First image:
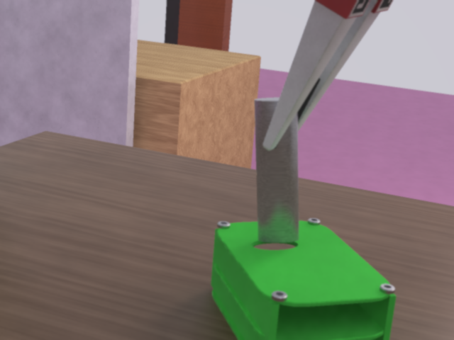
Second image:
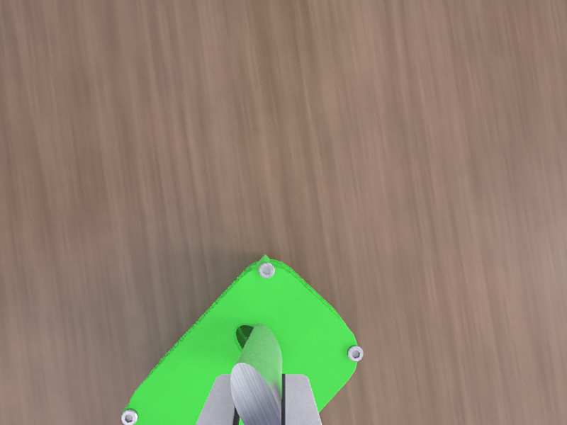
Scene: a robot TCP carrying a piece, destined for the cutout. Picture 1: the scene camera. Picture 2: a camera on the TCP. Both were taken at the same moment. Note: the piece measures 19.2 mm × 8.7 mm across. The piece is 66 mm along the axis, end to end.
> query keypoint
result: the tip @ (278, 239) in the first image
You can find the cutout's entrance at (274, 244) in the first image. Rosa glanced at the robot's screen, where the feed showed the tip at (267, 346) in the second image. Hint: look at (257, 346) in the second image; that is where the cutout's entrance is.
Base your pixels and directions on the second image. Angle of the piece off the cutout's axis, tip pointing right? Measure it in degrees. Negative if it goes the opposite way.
+2
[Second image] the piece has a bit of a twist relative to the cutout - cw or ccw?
cw
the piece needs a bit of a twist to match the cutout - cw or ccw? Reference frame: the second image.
ccw
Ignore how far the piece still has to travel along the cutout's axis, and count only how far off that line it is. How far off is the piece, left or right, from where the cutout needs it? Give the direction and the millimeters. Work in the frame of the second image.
4 mm right
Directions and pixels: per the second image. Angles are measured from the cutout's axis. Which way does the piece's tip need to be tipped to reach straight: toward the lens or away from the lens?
Toward the lens, by 6°.
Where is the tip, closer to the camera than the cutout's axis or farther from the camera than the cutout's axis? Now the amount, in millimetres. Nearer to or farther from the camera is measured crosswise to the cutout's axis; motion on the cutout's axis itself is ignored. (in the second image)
closer, 1 mm
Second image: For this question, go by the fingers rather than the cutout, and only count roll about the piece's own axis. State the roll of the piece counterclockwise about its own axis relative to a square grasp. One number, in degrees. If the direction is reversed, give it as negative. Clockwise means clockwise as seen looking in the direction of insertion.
+26
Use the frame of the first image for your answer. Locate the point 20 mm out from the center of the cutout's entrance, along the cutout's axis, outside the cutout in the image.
(278, 204)
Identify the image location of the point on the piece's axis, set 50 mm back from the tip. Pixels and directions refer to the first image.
(276, 135)
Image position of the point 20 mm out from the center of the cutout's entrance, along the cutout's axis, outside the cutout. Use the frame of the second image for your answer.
(254, 364)
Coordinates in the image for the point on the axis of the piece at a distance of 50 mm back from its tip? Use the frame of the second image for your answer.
(259, 383)
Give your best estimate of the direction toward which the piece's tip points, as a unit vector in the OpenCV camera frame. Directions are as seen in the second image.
[0.00, 0.14, 0.99]
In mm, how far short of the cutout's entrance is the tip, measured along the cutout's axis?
1 mm
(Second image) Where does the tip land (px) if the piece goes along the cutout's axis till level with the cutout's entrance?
(267, 345)
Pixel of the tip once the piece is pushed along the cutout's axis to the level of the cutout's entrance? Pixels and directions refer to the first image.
(278, 241)
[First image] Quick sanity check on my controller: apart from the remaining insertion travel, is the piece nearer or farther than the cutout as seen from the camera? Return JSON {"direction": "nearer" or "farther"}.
{"direction": "farther"}
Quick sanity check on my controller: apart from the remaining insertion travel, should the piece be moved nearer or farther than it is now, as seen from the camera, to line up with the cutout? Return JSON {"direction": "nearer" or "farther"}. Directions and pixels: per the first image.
{"direction": "nearer"}
